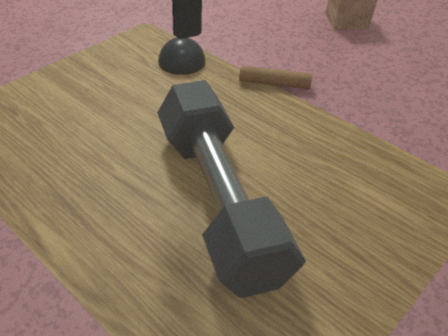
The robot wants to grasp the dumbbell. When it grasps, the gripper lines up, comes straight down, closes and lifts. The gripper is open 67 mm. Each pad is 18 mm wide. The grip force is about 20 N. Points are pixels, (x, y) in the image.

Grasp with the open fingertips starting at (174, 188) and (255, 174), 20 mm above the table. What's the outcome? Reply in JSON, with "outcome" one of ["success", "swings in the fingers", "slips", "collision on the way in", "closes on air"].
{"outcome": "success"}
